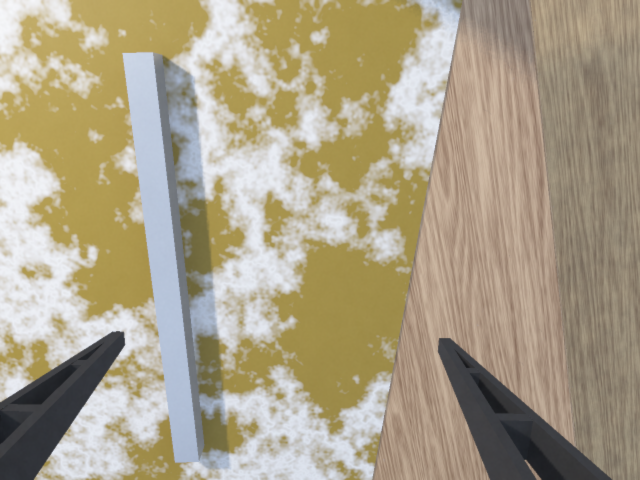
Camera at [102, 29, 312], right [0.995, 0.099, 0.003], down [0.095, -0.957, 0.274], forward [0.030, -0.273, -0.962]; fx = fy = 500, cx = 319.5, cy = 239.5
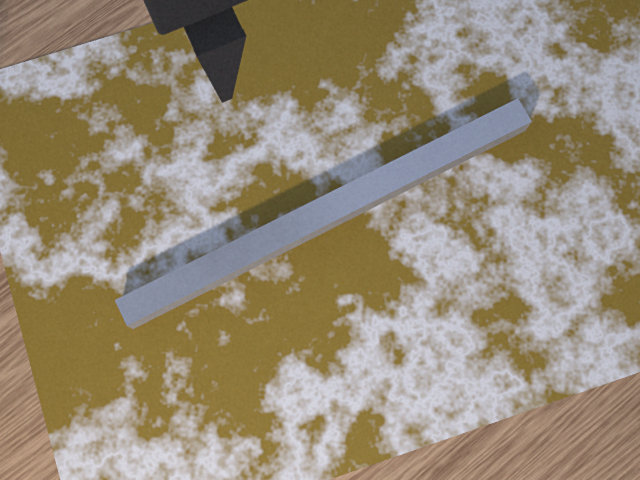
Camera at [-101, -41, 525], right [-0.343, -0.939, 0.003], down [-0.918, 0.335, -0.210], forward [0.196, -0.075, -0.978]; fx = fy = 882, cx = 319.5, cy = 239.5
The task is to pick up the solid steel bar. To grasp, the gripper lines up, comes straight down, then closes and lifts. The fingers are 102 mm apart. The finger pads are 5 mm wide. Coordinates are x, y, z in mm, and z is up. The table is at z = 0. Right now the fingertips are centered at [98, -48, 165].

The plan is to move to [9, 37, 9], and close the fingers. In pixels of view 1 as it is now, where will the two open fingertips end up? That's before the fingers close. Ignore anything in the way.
[69, 65] and [247, 70]

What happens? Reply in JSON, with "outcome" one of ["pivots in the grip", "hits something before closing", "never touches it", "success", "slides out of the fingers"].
{"outcome": "pivots in the grip"}
